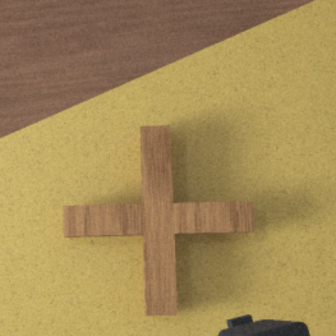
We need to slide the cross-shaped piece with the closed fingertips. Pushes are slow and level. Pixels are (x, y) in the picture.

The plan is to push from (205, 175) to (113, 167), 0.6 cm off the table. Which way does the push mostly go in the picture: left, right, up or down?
left

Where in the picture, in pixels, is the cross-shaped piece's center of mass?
(157, 219)

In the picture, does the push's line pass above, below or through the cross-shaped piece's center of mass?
Above it

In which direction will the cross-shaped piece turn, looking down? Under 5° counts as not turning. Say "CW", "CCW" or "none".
CCW
